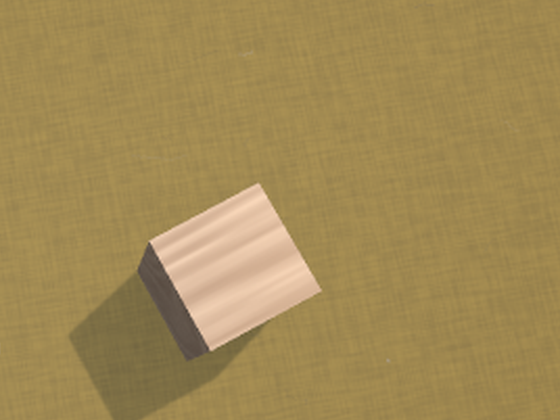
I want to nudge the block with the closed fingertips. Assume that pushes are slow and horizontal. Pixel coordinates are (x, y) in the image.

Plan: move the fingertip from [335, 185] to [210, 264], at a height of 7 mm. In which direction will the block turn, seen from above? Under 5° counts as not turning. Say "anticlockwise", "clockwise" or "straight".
anticlockwise
